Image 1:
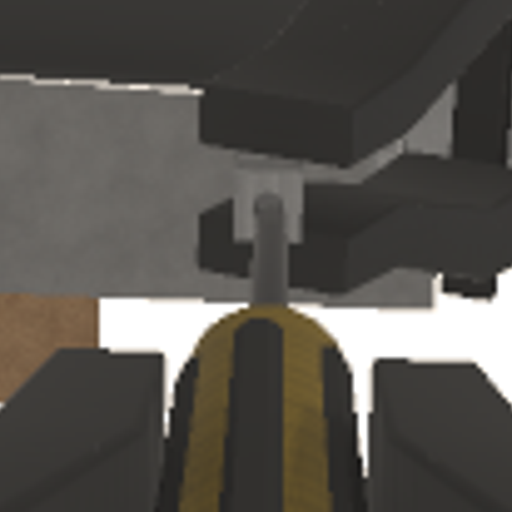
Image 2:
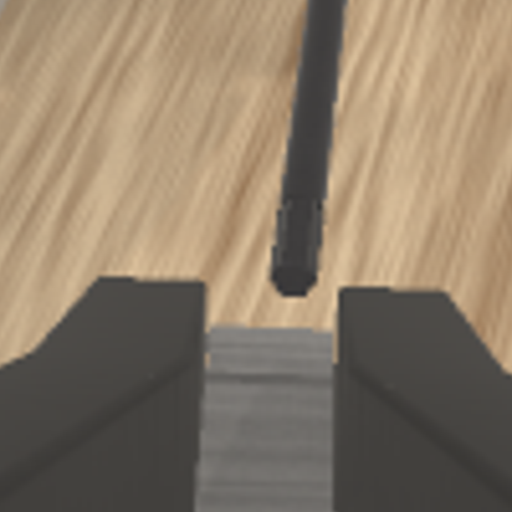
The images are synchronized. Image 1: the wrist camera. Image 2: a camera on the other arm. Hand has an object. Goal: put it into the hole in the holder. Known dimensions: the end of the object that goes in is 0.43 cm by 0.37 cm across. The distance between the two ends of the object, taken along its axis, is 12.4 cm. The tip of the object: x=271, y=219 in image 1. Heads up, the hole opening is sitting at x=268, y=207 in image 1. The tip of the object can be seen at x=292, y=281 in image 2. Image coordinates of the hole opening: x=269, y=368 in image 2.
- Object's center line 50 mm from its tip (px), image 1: x=268, y=334
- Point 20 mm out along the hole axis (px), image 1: x=266, y=253
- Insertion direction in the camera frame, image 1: [-0.08, -0.39, 0.92]
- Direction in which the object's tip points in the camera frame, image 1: [-0.09, -0.33, 0.94]
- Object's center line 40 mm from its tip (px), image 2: x=321, y=45
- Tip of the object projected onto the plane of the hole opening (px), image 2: x=290, y=364
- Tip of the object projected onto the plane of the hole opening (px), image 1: x=272, y=195
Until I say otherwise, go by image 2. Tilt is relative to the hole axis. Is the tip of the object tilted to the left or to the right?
The tip is tilted to the left.
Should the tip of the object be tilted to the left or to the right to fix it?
The tip should be tilted to the right.
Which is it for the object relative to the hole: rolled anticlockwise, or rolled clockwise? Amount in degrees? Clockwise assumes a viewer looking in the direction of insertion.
Unclear from this view: probably between 6° clockwise and 24° anticlockwise. I'd look again from closer, or from another side.
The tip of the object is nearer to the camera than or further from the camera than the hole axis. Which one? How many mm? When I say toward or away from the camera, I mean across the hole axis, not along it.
0 mm
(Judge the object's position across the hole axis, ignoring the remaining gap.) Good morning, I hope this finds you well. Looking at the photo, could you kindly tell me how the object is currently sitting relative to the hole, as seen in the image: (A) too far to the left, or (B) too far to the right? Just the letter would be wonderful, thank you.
B
